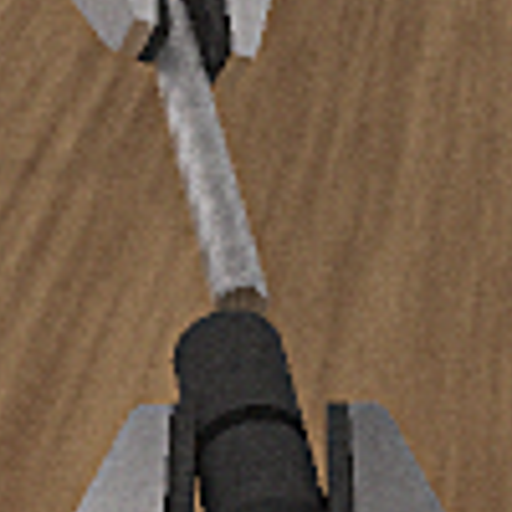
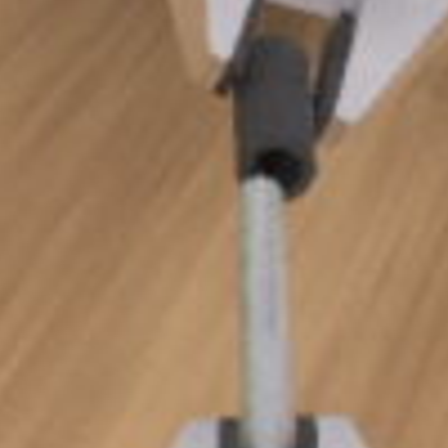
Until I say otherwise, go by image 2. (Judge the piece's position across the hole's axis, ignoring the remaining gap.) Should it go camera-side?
No.

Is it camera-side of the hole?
Yes.

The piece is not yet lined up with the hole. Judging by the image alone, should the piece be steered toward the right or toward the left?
Toward the right

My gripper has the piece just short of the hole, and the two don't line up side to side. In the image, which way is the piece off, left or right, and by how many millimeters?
Left, 2.0 mm
